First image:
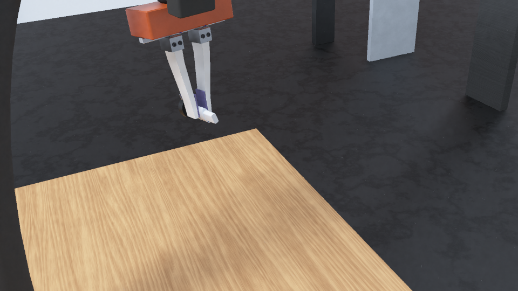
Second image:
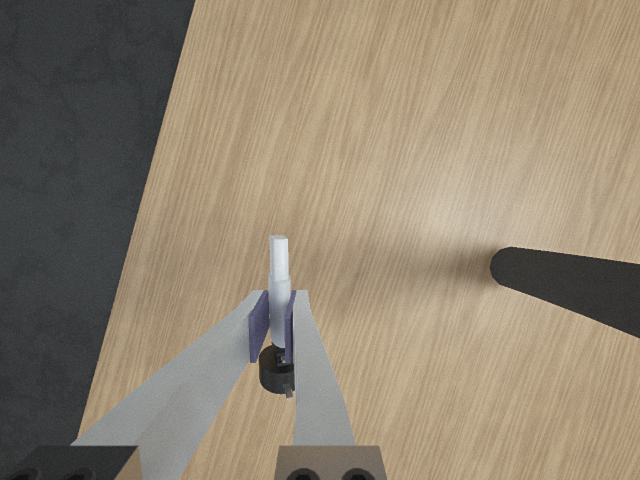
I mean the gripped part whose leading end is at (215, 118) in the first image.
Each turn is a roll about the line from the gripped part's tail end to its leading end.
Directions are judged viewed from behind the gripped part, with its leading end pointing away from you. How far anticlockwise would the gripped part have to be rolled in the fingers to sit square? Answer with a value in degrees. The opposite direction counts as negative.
17
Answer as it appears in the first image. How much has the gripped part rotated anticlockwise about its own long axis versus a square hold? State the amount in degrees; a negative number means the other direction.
17
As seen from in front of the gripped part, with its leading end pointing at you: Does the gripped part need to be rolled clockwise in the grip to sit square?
Yes
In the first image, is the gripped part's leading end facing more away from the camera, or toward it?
Toward
